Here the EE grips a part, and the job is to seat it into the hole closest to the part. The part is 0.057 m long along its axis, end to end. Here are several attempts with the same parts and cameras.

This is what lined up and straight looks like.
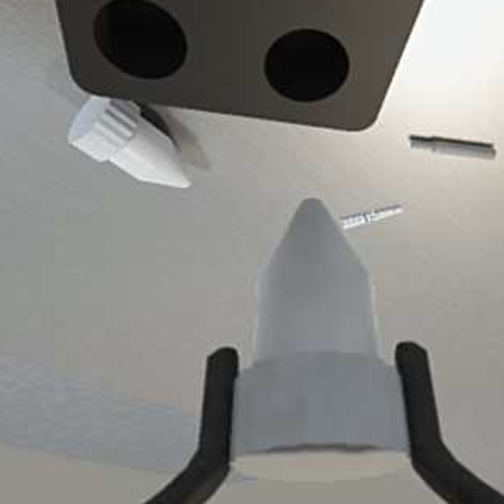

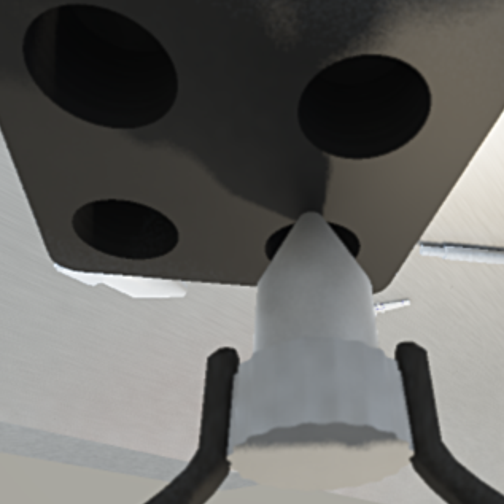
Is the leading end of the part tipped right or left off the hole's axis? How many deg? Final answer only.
0°
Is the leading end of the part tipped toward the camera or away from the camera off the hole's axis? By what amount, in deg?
8° away
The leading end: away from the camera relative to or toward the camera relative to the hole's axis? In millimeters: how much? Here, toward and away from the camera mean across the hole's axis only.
13.4 mm toward
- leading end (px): (310, 221)
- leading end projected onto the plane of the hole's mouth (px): (310, 219)
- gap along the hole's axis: 0.6 mm
